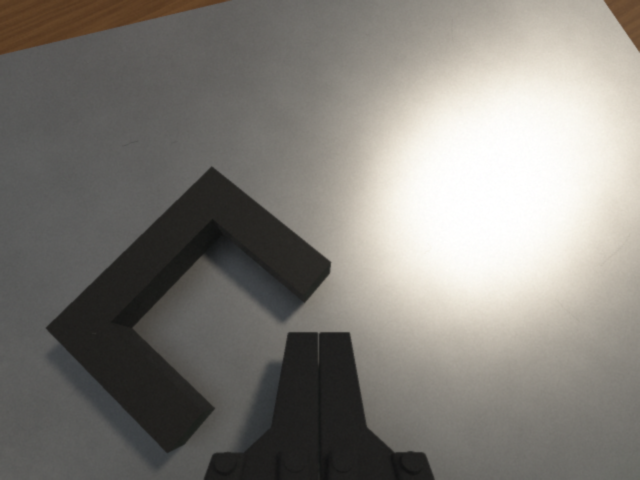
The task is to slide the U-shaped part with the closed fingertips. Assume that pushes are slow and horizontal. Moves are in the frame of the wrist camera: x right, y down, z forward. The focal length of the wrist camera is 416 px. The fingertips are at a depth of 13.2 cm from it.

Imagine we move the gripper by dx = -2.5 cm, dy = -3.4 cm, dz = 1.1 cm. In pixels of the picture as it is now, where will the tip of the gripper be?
[245, 240]

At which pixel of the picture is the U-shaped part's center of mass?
[186, 287]

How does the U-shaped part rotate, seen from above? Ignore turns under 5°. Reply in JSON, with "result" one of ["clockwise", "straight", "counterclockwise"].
{"result": "counterclockwise"}

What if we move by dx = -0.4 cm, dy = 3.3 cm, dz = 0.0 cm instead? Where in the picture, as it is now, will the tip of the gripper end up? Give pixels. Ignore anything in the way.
[304, 454]
